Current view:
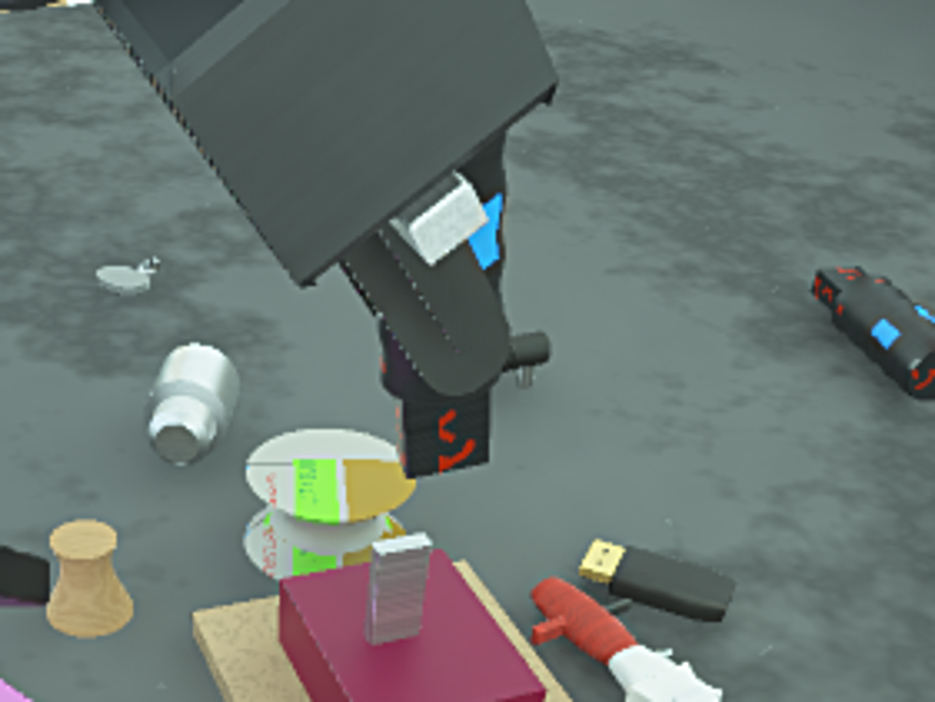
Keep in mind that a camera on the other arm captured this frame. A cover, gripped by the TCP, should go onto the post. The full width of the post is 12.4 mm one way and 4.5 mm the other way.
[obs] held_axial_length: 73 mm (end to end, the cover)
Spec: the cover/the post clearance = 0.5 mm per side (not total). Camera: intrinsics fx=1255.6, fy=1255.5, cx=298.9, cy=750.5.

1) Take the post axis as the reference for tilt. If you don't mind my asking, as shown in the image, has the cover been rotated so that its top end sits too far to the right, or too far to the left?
Its top end sits 7° too far to the left.

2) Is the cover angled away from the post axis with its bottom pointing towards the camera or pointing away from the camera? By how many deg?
away, 8 deg

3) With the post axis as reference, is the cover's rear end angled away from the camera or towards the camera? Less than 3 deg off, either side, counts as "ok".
towards

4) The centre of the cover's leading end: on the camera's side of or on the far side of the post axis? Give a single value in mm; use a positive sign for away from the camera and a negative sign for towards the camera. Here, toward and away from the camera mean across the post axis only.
1.4

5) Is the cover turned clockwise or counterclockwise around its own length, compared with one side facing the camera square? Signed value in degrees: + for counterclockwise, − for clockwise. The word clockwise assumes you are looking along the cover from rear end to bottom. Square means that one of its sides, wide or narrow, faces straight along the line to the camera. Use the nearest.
14

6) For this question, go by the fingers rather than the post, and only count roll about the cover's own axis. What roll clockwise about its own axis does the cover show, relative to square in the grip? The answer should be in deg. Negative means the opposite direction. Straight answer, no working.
8

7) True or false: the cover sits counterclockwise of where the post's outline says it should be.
False.

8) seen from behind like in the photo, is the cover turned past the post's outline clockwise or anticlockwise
clockwise

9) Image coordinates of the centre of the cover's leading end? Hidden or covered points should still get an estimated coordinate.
[442, 458]

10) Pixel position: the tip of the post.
[401, 543]

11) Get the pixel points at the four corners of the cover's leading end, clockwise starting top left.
[395, 452], [477, 436], [490, 464], [406, 481]

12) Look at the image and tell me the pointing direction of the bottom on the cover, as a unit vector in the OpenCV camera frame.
[0.11, 0.62, 0.78]

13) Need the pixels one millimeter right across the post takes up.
4.7

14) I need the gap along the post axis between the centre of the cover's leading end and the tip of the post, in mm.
20.6 mm

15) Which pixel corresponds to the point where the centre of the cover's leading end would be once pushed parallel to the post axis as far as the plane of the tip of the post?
[431, 543]

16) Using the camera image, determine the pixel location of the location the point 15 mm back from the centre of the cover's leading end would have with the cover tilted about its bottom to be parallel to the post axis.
[451, 390]
